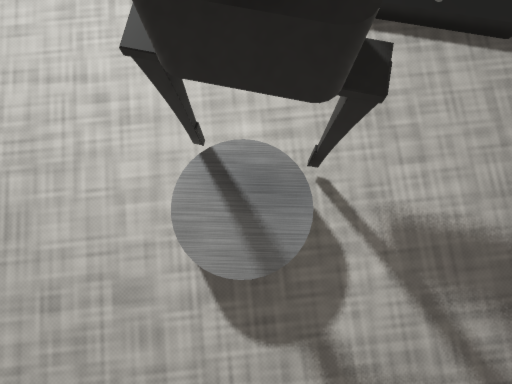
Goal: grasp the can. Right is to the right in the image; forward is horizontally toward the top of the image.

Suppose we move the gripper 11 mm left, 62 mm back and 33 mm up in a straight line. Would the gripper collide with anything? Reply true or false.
true
